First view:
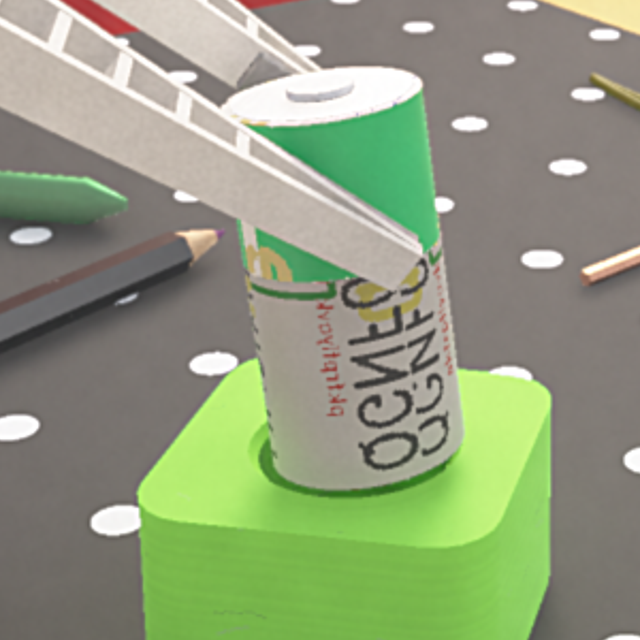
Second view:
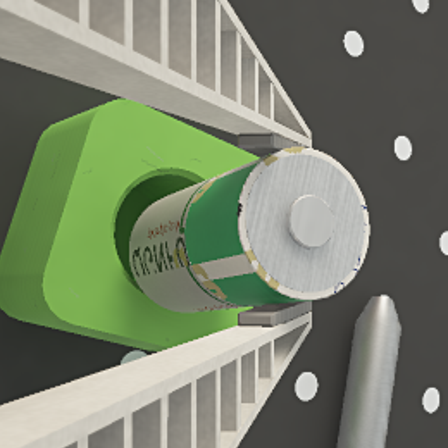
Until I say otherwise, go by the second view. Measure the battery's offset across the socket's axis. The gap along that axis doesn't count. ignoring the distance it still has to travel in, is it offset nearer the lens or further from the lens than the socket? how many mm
further from the lens, 1.6 mm
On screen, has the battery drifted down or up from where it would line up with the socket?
Down
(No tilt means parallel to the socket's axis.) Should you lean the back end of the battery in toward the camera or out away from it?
away
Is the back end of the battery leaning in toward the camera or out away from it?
toward
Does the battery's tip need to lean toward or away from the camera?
It needs to lean toward the camera.
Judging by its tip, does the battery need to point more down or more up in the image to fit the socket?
up
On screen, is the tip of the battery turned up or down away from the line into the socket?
down
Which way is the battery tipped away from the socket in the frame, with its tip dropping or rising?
dropping
